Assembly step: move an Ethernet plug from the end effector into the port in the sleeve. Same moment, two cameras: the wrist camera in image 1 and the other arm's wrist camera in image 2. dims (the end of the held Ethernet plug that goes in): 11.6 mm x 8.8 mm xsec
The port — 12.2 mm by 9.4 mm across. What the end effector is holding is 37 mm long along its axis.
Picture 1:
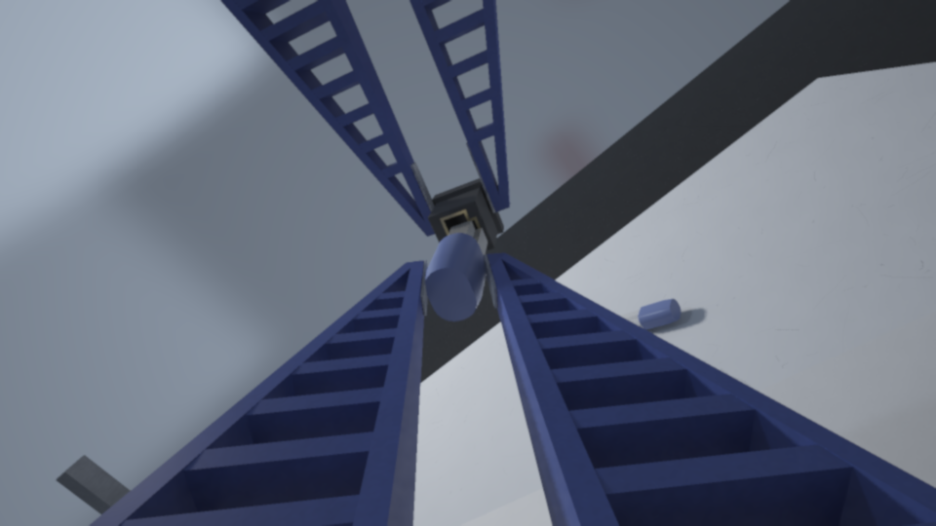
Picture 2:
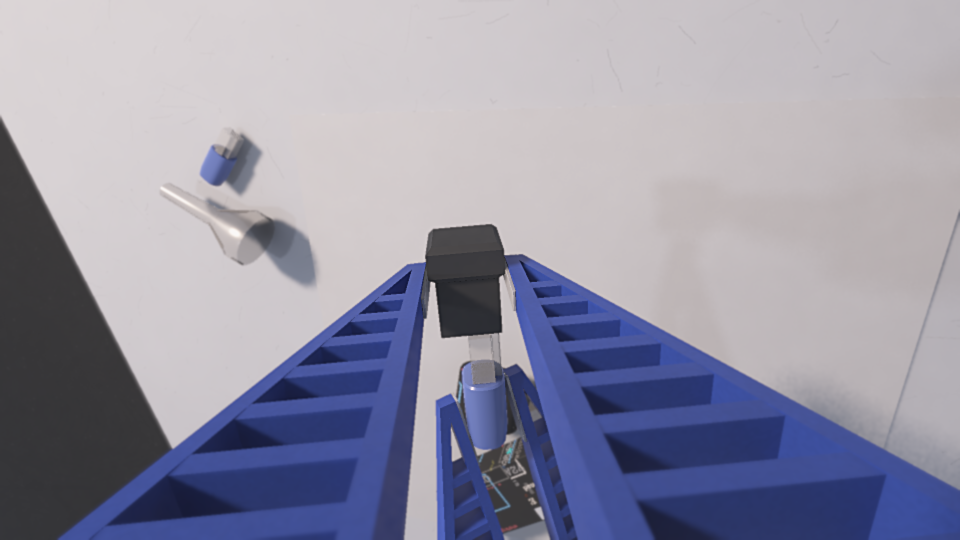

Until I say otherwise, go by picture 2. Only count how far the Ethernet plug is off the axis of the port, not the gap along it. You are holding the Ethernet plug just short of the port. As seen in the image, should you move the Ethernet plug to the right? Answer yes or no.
No

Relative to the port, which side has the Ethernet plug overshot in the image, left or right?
Right

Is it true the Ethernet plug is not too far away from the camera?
No

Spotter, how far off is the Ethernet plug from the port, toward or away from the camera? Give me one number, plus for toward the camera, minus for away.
-2 mm
